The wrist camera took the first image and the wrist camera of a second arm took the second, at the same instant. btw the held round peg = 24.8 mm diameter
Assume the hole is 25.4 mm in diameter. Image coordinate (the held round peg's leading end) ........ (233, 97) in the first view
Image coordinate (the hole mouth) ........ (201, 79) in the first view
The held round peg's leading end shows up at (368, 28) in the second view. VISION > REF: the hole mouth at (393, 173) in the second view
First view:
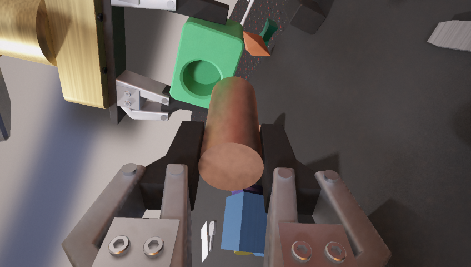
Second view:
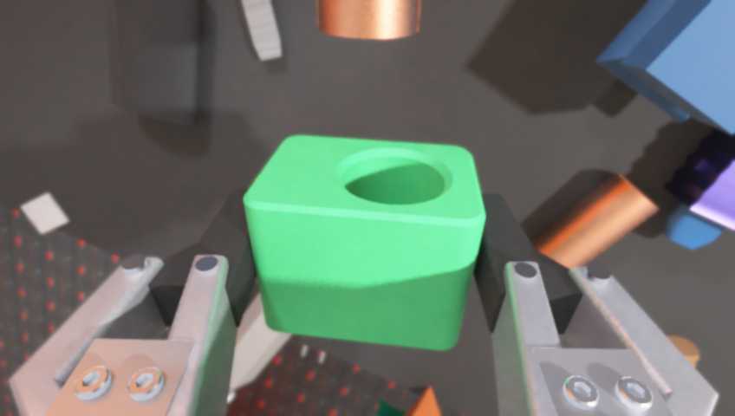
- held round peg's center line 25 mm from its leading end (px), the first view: (232, 121)
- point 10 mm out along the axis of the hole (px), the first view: (199, 86)
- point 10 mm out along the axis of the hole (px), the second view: (396, 135)
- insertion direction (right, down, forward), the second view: [-0.02, 0.83, 0.55]
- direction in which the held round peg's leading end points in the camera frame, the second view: [-0.02, 0.83, 0.55]
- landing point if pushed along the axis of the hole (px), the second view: (365, 138)
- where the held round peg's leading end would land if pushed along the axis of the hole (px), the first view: (234, 76)

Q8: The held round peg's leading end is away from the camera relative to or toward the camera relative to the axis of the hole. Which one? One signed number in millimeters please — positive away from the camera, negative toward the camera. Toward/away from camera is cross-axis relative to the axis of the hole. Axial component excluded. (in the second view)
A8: 20.3

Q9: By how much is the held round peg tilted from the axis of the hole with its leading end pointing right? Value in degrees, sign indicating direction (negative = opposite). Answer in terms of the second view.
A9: 0

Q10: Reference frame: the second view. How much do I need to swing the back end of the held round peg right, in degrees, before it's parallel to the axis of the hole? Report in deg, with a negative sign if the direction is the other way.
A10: 0

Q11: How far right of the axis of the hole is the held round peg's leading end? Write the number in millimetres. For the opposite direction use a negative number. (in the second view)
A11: -7.8

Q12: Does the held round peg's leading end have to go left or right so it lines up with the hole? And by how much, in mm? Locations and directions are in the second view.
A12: 7.8 mm right

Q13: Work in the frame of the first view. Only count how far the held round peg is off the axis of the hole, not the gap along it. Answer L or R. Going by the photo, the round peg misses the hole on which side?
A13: R
